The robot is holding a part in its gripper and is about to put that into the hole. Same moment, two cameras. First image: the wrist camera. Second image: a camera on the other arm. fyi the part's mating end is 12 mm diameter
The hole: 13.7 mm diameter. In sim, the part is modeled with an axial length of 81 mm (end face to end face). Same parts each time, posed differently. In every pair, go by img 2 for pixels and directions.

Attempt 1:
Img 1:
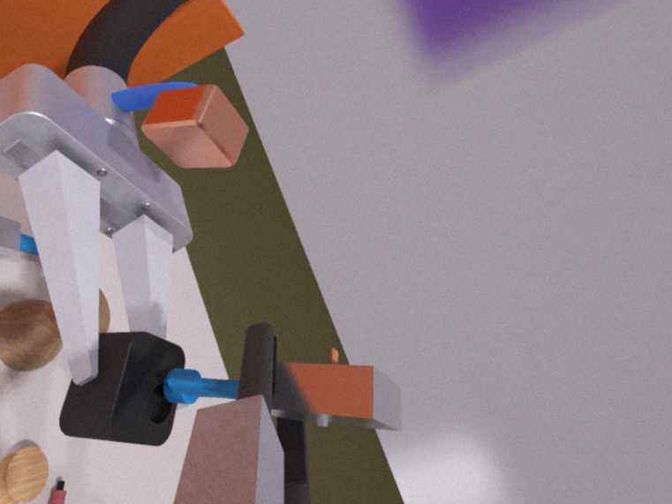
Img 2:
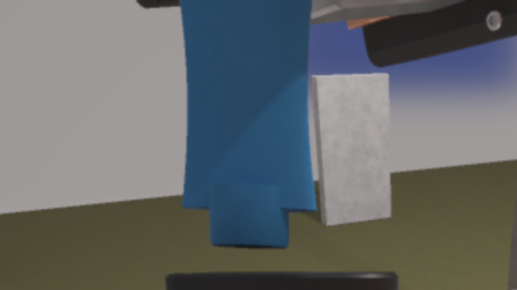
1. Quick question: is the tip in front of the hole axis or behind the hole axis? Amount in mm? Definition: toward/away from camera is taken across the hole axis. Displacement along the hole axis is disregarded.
in front, 6 mm
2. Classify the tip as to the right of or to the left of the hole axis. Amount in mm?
left, 2 mm
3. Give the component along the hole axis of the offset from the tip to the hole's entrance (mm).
4 mm

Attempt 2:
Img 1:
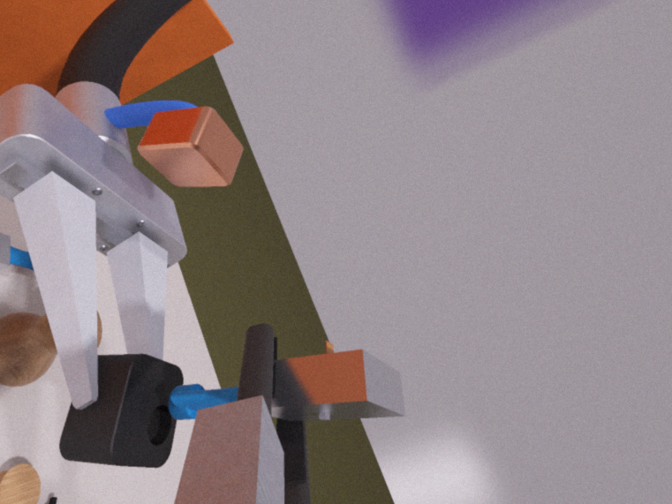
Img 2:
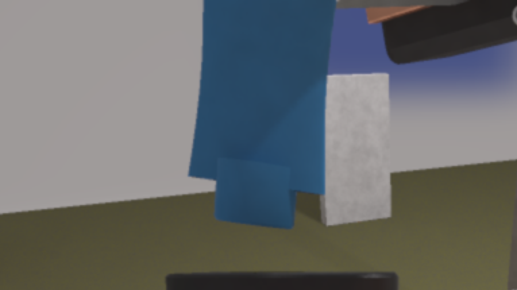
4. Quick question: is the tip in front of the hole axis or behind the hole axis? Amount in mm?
in front, 8 mm
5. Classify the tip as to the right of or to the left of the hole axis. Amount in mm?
left, 1 mm
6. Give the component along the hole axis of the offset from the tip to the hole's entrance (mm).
7 mm

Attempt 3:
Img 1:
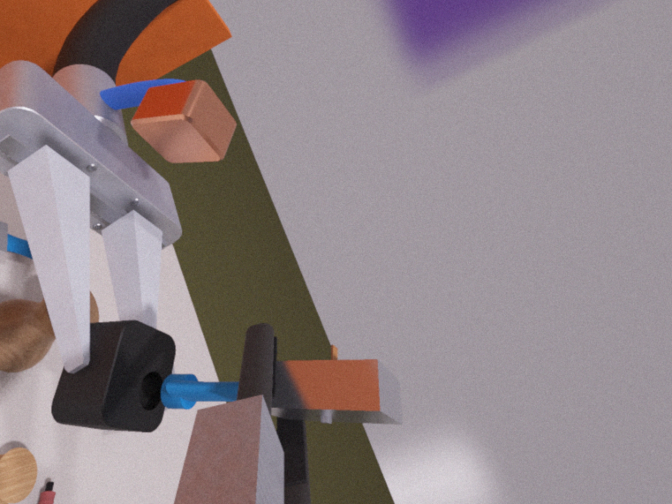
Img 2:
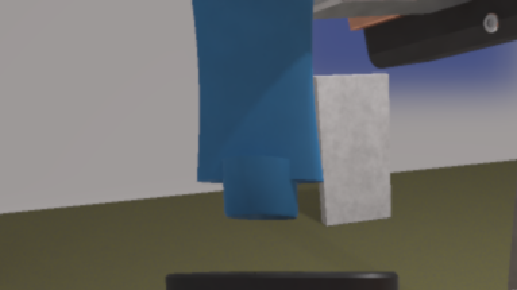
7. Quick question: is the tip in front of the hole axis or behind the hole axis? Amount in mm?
0 mm
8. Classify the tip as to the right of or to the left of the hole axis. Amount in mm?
0 mm
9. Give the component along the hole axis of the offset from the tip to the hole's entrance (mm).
9 mm

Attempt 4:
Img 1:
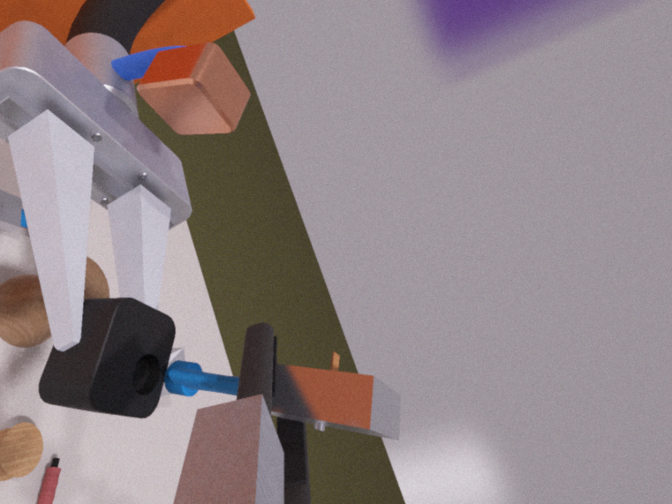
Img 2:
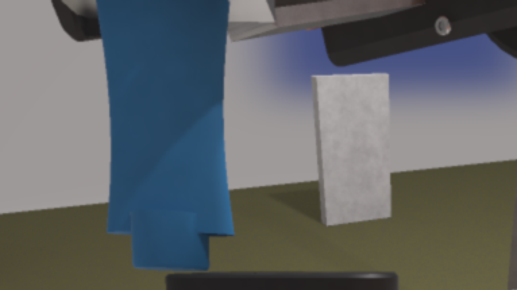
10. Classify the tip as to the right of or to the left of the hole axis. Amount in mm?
left, 15 mm
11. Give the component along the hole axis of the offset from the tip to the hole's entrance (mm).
1 mm

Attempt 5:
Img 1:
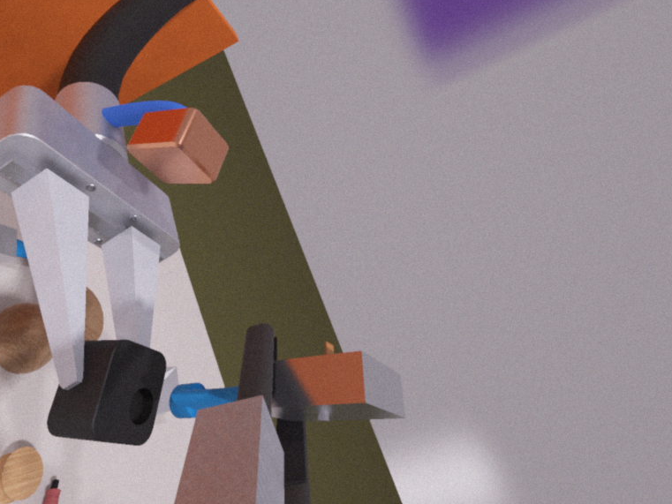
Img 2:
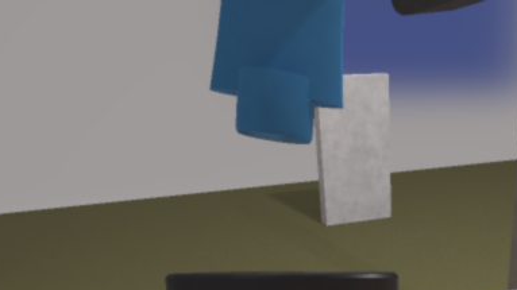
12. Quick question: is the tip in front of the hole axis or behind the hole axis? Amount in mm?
in front, 3 mm
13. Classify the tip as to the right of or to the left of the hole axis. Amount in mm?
right, 2 mm
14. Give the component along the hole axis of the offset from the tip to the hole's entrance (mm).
21 mm
